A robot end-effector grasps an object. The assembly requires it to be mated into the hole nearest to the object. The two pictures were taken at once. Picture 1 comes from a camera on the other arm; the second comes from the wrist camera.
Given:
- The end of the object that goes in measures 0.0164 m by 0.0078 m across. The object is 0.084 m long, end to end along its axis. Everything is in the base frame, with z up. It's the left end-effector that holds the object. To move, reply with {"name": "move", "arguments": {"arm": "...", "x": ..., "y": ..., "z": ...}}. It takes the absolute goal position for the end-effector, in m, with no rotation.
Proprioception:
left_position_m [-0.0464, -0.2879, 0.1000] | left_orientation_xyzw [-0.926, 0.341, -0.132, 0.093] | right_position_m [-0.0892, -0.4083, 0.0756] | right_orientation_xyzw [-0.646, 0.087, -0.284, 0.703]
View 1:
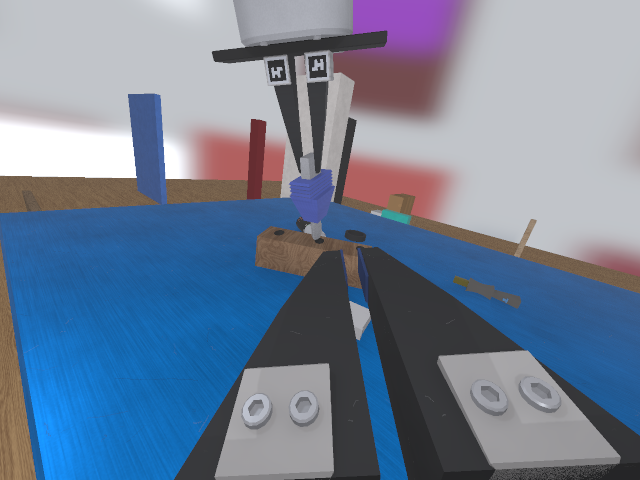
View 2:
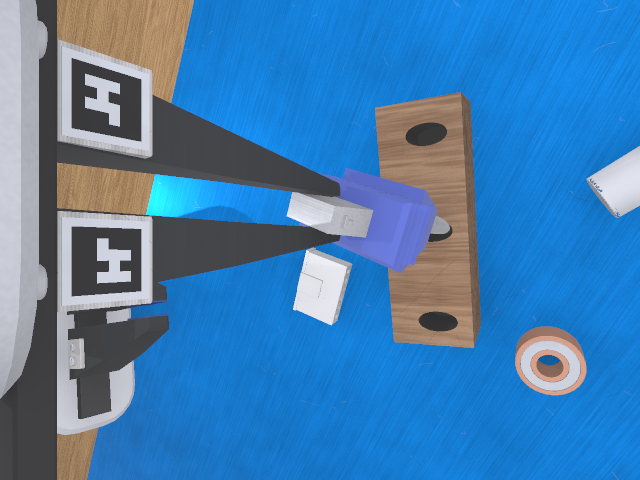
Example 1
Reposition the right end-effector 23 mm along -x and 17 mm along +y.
{"name": "move", "arguments": {"arm": "right", "x": -0.1122, "y": -0.3913, "z": 0.0756}}
